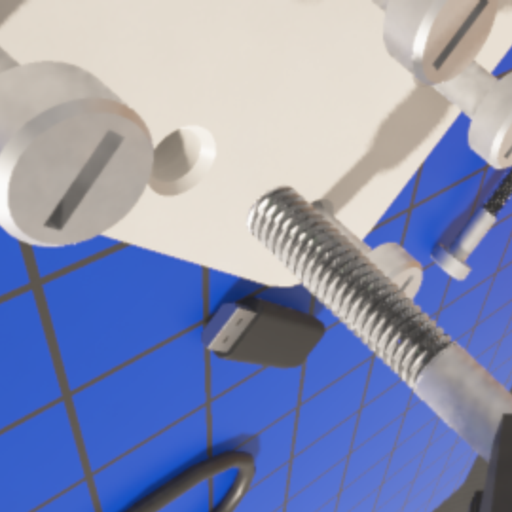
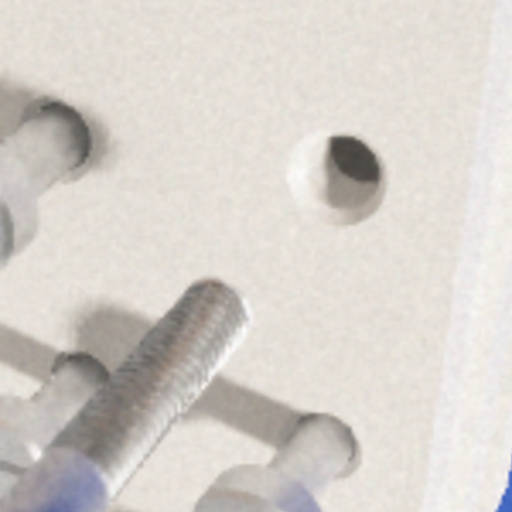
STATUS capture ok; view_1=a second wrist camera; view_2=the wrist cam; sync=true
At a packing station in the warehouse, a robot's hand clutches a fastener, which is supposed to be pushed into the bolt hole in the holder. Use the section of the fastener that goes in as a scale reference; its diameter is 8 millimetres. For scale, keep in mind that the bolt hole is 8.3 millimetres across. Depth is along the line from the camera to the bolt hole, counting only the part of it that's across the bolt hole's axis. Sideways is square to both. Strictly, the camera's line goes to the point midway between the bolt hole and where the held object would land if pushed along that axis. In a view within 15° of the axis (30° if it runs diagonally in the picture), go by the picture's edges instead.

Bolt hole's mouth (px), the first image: [181, 161]
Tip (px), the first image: [271, 209]
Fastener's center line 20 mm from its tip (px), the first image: [383, 317]
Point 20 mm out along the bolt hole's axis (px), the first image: [287, 256]
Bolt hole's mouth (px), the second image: [336, 178]
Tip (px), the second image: [218, 309]
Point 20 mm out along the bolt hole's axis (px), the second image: [248, 271]
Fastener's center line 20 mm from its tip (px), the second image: [123, 421]
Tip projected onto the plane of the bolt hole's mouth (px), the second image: [296, 226]
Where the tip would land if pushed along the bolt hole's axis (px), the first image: [169, 119]

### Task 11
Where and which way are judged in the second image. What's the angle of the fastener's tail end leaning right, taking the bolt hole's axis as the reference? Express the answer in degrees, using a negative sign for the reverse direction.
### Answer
2.2

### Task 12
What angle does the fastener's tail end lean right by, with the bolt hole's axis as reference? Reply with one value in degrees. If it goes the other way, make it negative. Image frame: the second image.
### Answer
2.2

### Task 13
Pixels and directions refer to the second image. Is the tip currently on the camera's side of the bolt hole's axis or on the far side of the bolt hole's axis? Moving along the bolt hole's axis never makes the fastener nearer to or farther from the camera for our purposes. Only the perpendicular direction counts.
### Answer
Far side

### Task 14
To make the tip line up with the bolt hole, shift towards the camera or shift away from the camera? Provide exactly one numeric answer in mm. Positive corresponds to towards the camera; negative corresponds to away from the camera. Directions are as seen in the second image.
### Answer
8
